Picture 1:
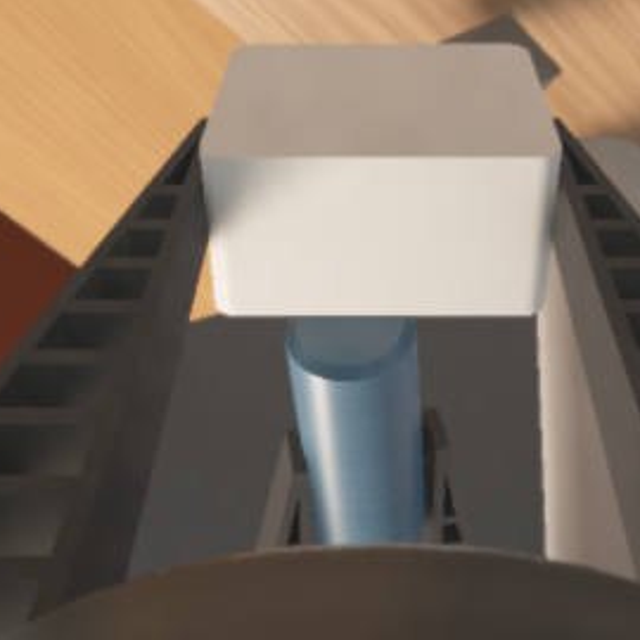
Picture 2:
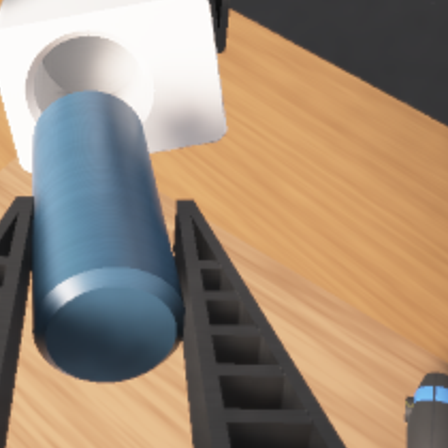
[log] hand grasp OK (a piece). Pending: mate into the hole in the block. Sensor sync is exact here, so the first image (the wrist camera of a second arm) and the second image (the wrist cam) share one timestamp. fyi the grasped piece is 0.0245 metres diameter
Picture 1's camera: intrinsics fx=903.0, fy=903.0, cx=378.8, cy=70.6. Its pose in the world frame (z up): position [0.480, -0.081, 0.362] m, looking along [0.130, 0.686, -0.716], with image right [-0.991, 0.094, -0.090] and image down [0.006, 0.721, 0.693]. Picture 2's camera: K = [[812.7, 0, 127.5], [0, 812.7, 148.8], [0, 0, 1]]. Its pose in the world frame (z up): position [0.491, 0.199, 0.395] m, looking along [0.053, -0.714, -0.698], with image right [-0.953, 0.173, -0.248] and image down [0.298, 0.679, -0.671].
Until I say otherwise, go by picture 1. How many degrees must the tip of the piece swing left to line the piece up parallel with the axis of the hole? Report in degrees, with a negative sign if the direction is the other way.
-4
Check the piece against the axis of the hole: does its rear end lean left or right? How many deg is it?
right, 4°
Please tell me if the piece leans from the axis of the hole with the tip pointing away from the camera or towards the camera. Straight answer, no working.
towards
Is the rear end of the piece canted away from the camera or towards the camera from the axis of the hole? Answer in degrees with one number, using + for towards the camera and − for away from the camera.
-5
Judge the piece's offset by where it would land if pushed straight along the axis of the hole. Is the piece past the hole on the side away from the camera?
Yes
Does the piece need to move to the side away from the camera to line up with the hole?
No
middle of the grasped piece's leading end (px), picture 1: (349, 321)
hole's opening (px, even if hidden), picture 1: (350, 241)
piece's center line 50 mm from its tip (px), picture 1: (367, 487)
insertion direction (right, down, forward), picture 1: [0.00, -0.90, -0.44]
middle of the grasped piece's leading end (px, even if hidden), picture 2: (88, 136)
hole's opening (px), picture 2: (89, 92)
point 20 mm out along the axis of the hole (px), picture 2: (88, 128)
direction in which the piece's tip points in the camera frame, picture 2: [-0.10, -0.52, 0.85]
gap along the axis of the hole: 20 mm
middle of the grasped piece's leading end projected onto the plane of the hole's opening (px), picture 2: (89, 99)
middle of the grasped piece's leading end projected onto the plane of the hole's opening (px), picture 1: (348, 234)
